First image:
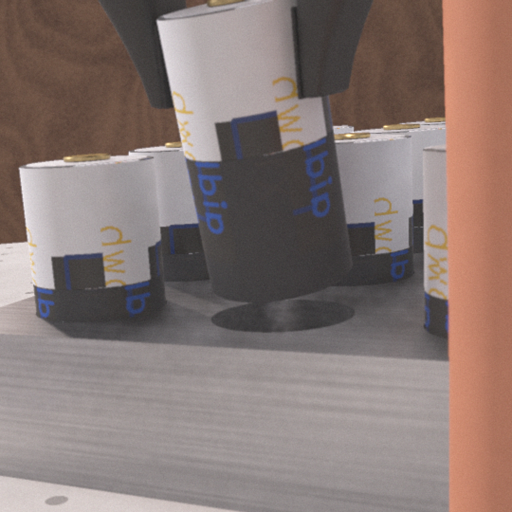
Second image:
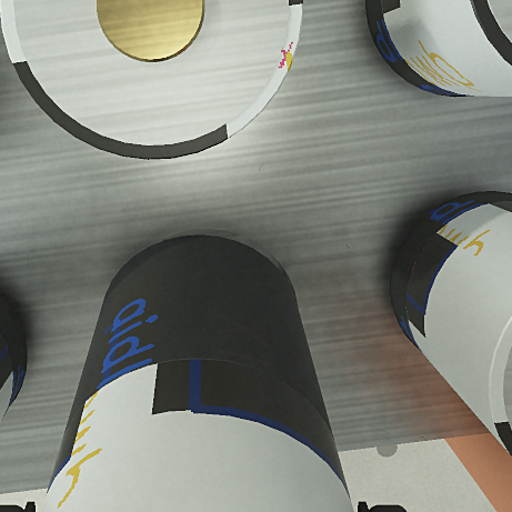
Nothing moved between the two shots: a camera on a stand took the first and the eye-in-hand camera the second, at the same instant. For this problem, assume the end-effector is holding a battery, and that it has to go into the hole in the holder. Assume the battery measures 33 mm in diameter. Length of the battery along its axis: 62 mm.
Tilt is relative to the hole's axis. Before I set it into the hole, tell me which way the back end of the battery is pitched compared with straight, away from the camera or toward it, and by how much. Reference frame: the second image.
Away from the camera by 11°
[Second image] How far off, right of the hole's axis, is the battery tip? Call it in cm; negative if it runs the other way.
-0.13
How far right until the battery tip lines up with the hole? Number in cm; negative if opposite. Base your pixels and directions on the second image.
0.13
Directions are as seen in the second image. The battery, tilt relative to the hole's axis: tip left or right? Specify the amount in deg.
Right, 1°
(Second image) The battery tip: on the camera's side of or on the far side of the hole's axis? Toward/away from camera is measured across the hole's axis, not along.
Camera's side
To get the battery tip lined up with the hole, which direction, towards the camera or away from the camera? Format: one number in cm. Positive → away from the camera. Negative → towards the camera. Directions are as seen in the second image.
0.26
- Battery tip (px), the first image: (281,275)
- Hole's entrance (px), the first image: (282,314)
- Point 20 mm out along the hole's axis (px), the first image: (278,228)
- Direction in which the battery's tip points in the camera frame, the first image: [0.19, 0.90, 0.39]
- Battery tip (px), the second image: (199,323)
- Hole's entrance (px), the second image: (206,318)
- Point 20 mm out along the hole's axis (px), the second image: (209,368)
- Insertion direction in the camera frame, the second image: [0.00, -0.17, 0.99]
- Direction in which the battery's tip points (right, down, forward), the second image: [0.01, -0.36, 0.93]
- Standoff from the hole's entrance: 0.86 cm
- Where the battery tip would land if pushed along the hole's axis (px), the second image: (199,304)
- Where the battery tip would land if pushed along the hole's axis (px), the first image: (283,312)
